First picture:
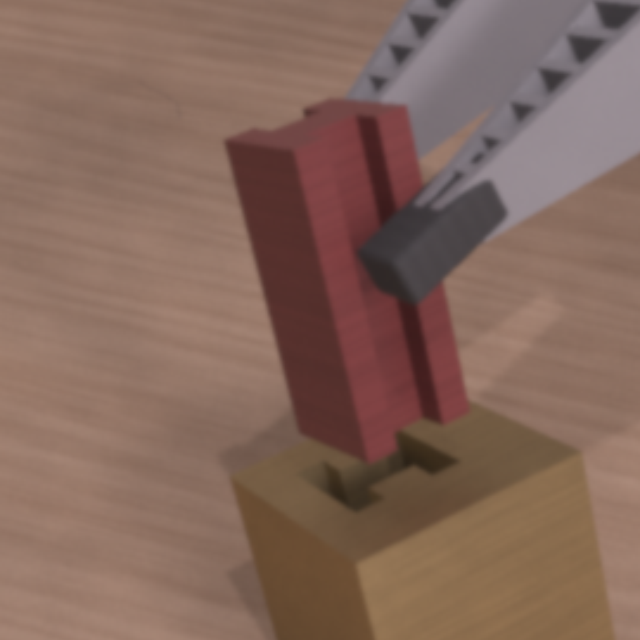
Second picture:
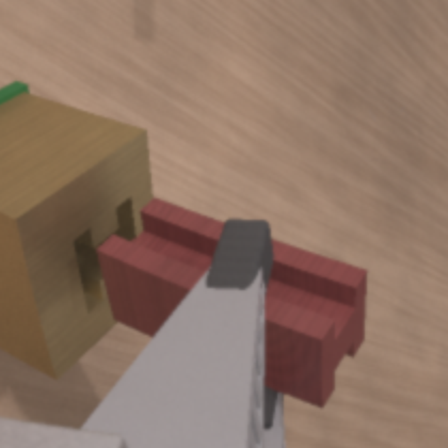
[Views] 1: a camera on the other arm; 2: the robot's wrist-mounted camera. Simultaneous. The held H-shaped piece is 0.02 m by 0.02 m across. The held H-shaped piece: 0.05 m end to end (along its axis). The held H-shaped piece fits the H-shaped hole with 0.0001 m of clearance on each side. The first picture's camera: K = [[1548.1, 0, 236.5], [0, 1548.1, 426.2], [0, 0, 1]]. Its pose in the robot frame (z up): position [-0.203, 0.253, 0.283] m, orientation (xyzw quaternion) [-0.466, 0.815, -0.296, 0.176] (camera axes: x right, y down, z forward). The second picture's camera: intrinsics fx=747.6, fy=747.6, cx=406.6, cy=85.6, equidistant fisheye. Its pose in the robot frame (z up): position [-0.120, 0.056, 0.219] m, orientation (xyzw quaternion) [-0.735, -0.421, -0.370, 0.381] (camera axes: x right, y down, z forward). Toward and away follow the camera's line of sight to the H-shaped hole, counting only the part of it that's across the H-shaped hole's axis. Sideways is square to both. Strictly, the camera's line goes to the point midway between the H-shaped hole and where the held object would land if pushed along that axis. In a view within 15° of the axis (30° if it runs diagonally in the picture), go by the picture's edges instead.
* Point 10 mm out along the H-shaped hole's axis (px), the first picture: [363, 414]
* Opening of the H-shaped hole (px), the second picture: [109, 254]
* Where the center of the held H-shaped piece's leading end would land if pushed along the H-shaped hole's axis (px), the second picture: [103, 246]
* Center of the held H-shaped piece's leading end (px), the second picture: [133, 258]
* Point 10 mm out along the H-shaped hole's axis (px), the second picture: [144, 269]
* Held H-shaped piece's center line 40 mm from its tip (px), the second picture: [298, 323]
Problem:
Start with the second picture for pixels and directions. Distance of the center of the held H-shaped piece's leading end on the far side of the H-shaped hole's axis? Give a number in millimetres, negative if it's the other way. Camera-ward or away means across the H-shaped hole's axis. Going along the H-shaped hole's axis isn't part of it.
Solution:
-3
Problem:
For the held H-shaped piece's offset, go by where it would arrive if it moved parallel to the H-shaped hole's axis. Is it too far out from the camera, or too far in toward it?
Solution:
Too far in toward the camera, 3 mm.
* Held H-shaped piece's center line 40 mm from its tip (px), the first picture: [328, 186]
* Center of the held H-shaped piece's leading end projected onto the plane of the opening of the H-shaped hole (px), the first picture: [394, 470]
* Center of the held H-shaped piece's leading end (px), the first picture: [383, 423]
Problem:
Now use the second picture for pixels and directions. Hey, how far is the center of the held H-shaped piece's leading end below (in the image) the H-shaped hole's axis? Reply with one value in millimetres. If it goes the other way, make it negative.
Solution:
-1
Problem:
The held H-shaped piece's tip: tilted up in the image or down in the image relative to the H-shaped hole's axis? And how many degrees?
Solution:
Up, 1.1 deg
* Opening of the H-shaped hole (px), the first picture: [376, 467]
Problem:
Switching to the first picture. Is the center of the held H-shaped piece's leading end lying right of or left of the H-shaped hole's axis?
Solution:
Right
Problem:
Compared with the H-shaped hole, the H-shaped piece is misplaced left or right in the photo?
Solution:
Right
